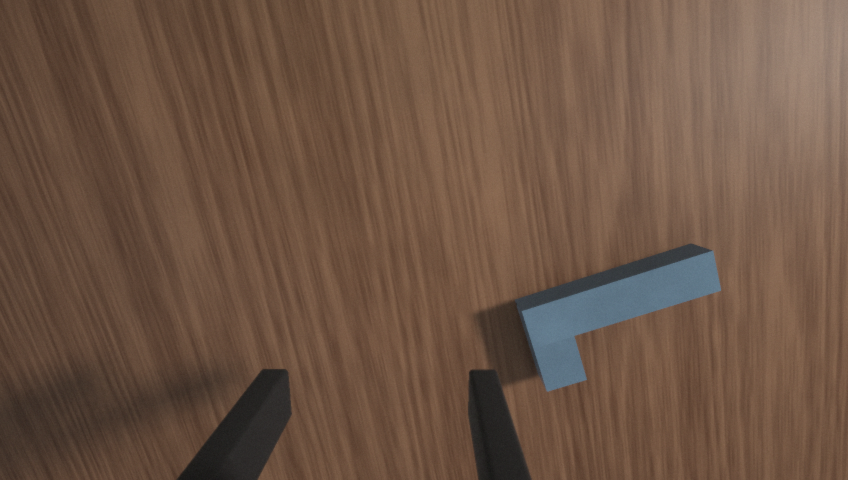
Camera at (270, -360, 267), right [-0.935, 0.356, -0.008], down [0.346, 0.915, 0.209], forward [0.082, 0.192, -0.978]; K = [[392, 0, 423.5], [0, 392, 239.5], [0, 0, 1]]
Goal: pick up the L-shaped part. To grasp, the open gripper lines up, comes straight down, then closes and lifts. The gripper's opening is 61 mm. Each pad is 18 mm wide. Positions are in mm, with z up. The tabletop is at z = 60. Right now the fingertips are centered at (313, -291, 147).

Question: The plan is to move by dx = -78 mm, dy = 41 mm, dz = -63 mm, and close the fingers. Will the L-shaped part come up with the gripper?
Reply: No

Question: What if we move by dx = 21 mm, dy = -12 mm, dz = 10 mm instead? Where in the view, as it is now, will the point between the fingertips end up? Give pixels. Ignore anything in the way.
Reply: (298, 402)

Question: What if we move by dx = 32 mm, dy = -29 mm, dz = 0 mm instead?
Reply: (257, 351)

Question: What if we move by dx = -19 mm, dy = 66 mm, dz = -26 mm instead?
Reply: (483, 471)

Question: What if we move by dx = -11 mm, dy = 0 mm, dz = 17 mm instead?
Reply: (406, 415)

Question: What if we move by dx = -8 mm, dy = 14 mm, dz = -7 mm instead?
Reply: (417, 407)

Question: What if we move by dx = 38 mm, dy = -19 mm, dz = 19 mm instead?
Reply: (228, 417)

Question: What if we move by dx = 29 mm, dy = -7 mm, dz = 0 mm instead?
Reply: (293, 402)

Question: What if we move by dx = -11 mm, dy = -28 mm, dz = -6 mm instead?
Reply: (380, 304)
